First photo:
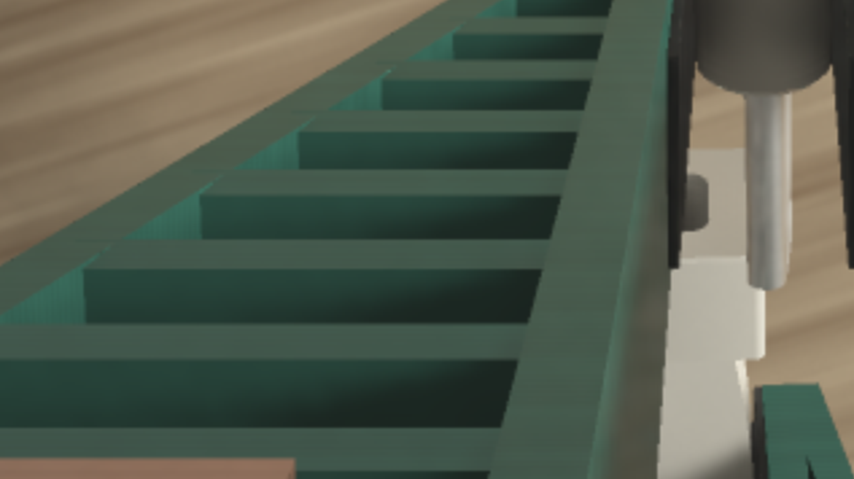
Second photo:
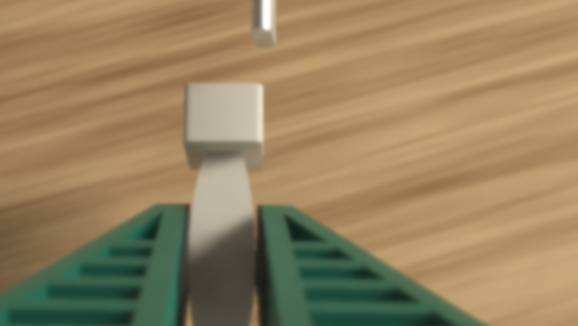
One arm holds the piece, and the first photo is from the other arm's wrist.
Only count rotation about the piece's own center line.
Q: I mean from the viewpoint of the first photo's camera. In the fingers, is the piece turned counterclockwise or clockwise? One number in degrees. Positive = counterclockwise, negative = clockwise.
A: -2

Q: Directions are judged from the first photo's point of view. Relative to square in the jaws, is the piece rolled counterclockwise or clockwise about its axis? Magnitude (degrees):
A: 2 degrees clockwise

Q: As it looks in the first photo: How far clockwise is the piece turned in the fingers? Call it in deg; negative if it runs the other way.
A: 2

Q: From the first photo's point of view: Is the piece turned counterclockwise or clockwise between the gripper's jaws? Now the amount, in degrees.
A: 2 degrees clockwise
